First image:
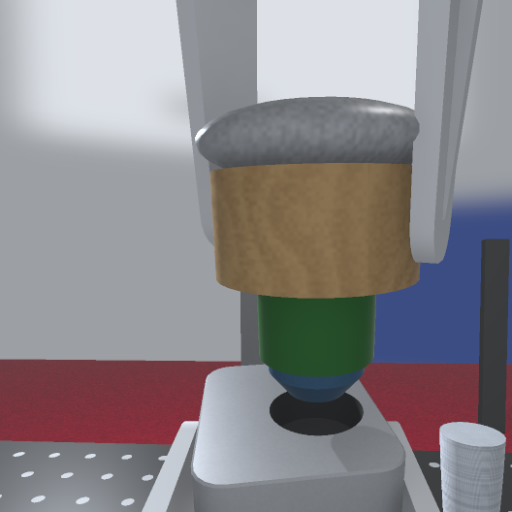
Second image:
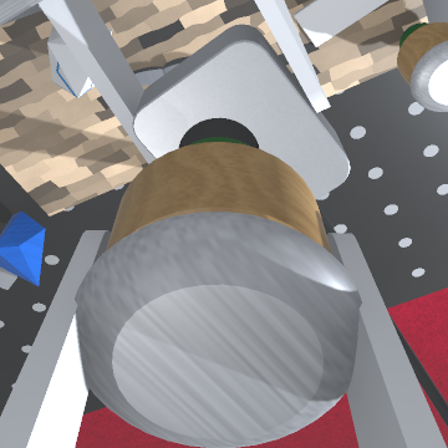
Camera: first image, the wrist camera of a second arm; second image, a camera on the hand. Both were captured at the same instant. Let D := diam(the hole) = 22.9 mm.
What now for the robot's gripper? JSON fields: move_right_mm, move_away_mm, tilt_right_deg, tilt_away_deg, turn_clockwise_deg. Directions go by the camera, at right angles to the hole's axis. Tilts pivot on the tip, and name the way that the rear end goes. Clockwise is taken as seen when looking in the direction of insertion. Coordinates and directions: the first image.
{"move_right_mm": 0.0, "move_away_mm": 0.0, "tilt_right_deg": 0, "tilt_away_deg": 0, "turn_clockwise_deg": 0}
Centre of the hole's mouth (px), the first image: [316, 408]
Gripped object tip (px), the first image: [316, 388]
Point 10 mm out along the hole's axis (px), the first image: [316, 370]
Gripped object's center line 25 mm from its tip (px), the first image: [316, 287]
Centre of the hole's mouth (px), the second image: [218, 154]
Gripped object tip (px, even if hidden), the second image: [218, 164]
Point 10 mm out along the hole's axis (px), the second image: [218, 174]
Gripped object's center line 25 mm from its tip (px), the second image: [218, 223]
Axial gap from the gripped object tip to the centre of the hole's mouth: 5.3 mm
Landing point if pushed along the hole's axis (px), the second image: [218, 154]
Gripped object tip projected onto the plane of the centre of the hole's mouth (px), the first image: [316, 408]
